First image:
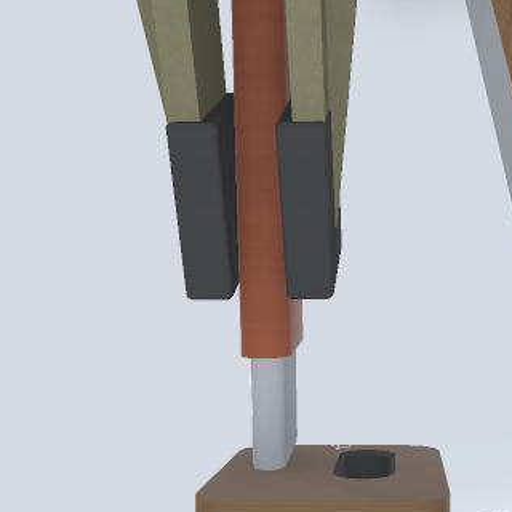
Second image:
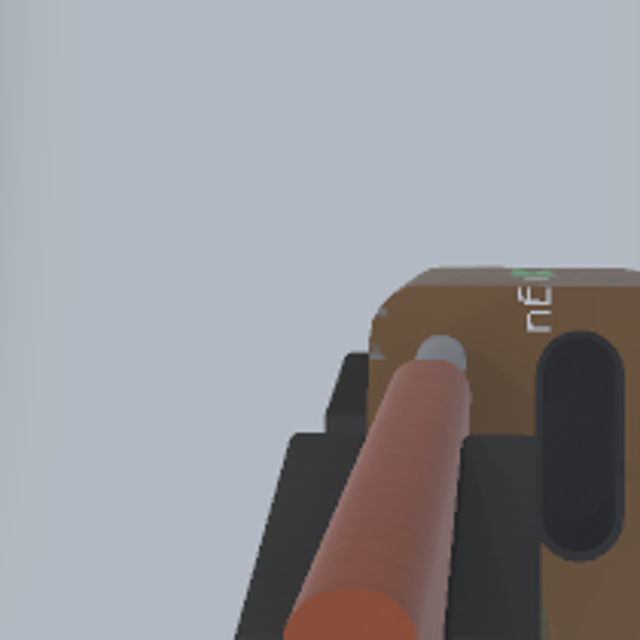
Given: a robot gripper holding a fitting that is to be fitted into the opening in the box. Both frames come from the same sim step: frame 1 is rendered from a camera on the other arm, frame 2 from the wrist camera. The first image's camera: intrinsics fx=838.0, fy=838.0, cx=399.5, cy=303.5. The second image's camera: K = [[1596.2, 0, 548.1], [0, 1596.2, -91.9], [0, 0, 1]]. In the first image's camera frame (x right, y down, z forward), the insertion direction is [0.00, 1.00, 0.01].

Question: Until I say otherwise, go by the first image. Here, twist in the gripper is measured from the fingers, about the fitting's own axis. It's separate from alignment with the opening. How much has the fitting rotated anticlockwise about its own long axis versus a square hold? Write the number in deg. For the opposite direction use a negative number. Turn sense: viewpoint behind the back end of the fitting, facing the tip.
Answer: 0
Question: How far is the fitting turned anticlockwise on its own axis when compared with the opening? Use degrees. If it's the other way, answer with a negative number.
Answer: 0
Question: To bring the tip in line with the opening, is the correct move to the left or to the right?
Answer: right
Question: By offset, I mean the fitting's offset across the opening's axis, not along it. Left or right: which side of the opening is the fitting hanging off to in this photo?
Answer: left
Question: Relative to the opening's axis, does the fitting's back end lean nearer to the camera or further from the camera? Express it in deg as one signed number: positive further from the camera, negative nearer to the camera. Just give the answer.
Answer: -6
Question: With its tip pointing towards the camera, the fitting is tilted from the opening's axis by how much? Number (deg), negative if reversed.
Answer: -6
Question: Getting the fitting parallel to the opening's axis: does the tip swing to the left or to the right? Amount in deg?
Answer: left, 1°
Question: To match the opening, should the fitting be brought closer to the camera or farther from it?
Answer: Closer
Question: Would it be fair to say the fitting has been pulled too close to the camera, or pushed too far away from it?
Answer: pushed
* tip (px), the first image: (276, 453)
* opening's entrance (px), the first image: (365, 463)
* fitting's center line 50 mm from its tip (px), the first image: (269, 156)
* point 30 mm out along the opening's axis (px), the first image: (365, 284)
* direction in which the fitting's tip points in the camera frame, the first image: [0.01, 0.99, 0.11]
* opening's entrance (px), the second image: (579, 444)
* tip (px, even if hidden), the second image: (440, 425)
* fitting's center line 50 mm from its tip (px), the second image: (398, 587)
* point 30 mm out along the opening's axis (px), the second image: (588, 496)
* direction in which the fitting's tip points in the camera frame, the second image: [0.00, 0.07, 1.00]
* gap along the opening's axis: 1.3 mm
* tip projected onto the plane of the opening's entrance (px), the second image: (441, 424)
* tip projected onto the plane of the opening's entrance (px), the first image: (276, 460)
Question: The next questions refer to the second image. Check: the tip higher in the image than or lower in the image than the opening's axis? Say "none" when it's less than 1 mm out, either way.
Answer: higher
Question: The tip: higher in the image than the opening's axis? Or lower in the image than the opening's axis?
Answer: higher
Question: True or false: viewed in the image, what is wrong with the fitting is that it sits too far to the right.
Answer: False
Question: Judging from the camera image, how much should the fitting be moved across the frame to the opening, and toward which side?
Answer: 15.3 mm toward the right
